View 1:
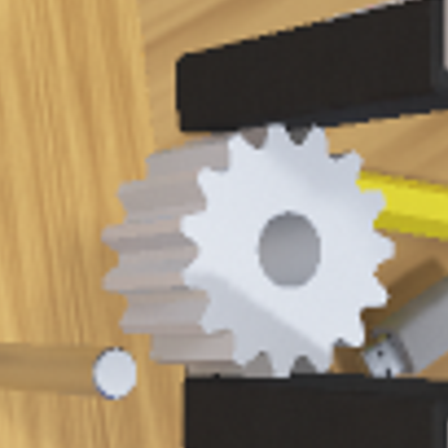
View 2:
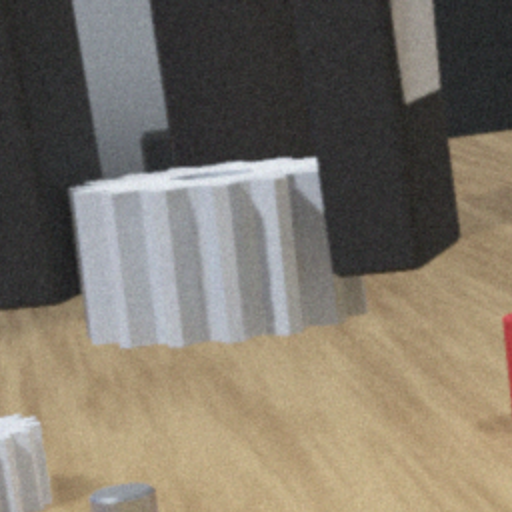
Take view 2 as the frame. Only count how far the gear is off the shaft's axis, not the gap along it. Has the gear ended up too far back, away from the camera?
No
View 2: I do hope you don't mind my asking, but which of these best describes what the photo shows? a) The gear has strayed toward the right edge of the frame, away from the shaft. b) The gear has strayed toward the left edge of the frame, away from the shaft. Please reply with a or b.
a
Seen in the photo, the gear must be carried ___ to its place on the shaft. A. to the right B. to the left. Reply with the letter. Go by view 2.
B
